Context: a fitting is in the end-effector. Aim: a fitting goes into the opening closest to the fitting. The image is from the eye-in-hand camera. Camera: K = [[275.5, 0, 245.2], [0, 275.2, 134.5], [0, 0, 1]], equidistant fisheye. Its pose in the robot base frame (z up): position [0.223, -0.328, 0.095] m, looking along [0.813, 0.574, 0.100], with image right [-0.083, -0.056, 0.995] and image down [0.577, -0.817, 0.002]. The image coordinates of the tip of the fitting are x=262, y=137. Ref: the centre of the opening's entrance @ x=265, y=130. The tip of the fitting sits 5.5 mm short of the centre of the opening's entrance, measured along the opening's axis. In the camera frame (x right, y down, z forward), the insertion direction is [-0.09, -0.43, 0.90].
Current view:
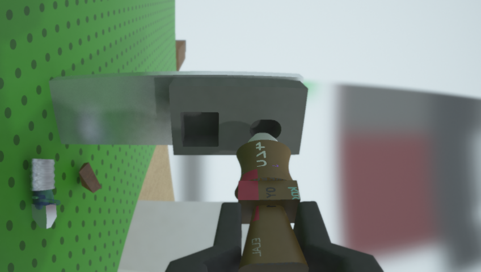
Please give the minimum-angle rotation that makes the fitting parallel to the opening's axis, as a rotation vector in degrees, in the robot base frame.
[-4, 2, -8]

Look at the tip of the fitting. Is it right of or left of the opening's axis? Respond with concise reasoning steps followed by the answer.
Leading end at x=262, y=137, opening at x=265, y=130
Gap along the axis ≈ 5.5 mm
Pushed straight in, it lands at x=261, y=134
Its miss has a component of 5.7 px left
Scale that way ≈ 1.61 px/mm
Offset = 5.7 / 1.61 = 3.5 mm
=> Left

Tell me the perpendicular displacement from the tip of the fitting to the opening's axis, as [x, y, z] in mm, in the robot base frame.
[-2.4, 1.3, 2.7]

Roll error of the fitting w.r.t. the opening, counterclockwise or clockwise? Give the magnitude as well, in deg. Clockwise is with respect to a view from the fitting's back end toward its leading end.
Counterclockwise, 3 degrees

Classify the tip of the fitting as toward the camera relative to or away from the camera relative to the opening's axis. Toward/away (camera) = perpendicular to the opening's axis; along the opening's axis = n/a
Away

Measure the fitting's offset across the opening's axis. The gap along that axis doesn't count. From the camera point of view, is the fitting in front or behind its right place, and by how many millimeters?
Behind, 1.5 mm

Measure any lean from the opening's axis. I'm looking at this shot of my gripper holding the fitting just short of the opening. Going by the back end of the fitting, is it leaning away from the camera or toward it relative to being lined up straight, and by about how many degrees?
Away from the camera, 6°

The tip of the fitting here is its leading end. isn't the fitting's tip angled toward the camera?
yes

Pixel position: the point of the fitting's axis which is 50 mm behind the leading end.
x=267, y=198

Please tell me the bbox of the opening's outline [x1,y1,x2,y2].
[249, 119, 281, 140]
